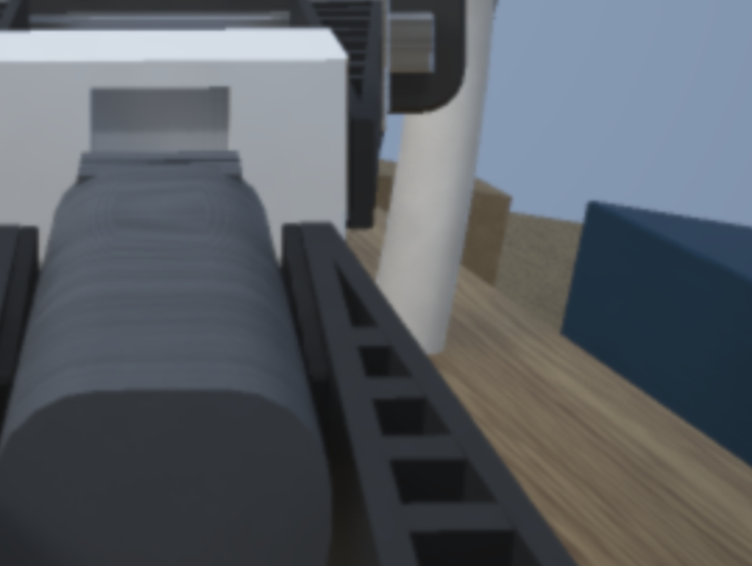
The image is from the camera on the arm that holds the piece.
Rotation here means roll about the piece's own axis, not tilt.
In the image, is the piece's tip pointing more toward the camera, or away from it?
away
